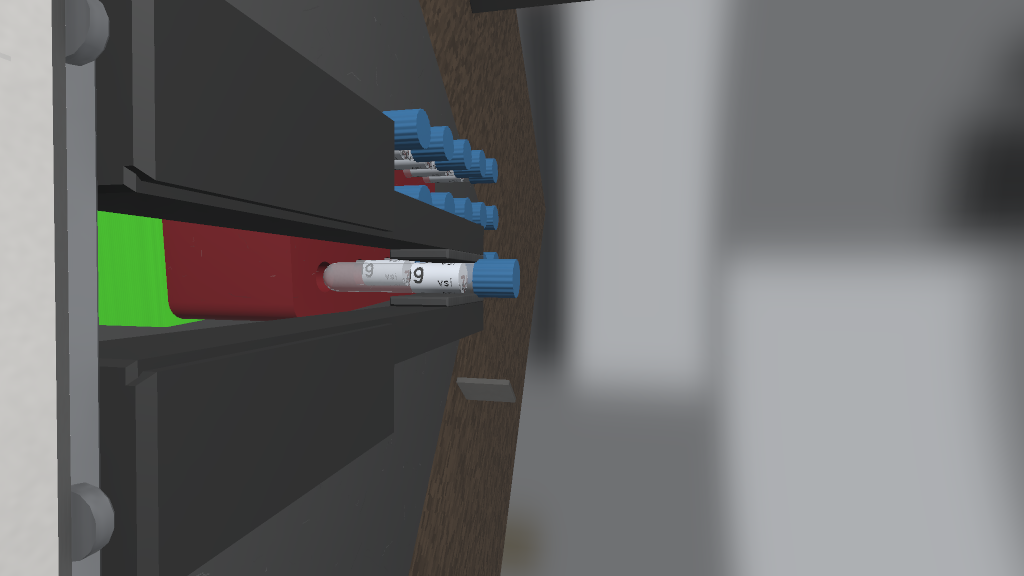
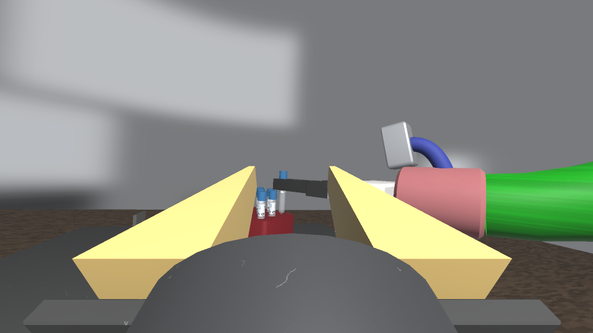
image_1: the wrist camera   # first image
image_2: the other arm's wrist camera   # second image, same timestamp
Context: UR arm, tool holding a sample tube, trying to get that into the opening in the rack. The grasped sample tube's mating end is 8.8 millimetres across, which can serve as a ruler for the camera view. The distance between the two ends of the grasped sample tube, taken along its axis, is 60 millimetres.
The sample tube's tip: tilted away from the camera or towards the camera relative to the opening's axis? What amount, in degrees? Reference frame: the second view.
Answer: 0°
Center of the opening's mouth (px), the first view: (325, 276)
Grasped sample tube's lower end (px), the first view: (325, 276)
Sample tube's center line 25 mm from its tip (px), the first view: (401, 277)
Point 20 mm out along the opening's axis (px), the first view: (385, 277)
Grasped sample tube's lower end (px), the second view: (281, 213)
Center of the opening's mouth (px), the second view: (281, 213)
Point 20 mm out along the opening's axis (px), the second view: (282, 199)
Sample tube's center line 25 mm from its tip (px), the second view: (282, 195)
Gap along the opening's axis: 0.2 mm
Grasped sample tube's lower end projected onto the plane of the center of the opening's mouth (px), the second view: (281, 213)
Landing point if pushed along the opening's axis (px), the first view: (325, 276)
